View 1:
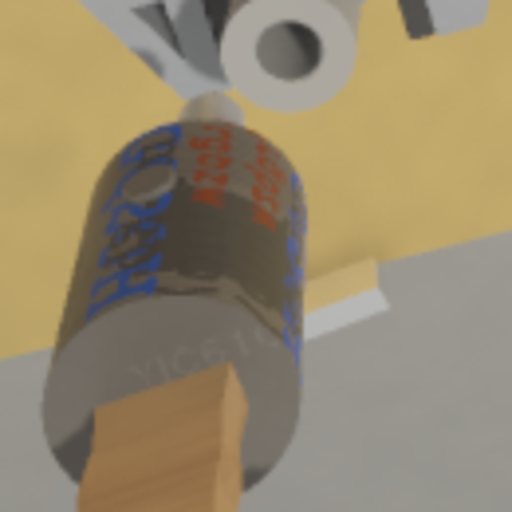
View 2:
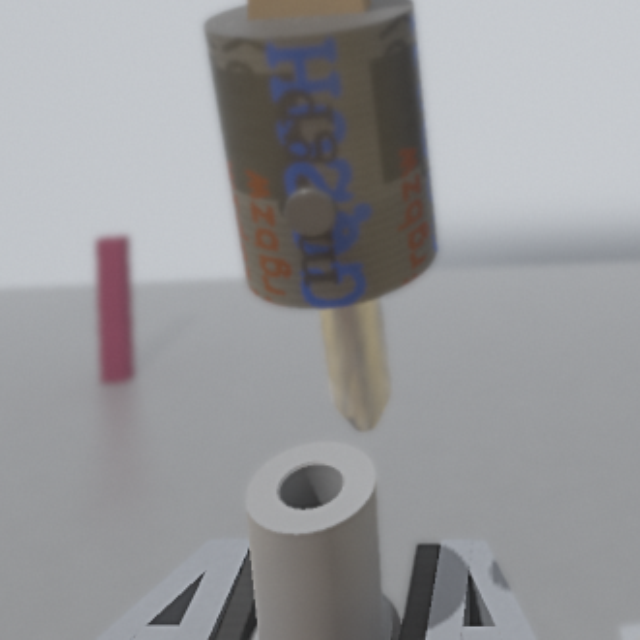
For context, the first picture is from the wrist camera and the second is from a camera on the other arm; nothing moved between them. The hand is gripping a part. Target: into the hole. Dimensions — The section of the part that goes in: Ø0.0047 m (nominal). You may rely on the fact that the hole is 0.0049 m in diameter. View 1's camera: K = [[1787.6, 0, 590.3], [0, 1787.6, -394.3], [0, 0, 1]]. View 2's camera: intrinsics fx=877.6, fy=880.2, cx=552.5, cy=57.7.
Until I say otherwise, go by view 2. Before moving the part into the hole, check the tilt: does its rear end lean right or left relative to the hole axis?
Left
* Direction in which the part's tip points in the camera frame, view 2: [0.06, 0.96, 0.27]
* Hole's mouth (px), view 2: (311,484)
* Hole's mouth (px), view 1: (288,52)
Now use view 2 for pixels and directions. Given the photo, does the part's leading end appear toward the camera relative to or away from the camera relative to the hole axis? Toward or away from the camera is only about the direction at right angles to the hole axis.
Toward
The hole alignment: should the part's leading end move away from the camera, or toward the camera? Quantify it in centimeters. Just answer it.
Away, 0.2 cm
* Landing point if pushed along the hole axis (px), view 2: (370,490)
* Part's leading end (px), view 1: (213,103)
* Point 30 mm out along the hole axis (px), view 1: (244,308)
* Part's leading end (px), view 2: (366,423)
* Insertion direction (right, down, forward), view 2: [-0.01, 0.97, 0.26]
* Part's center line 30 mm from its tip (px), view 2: (316,47)
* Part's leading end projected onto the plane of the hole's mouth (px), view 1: (224,60)
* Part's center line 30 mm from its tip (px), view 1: (176,376)
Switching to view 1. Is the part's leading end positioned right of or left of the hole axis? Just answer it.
Left
